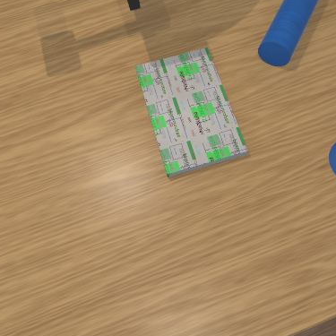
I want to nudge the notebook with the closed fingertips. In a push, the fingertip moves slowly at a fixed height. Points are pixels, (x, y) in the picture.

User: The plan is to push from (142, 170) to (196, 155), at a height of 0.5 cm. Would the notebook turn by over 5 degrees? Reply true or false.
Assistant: true
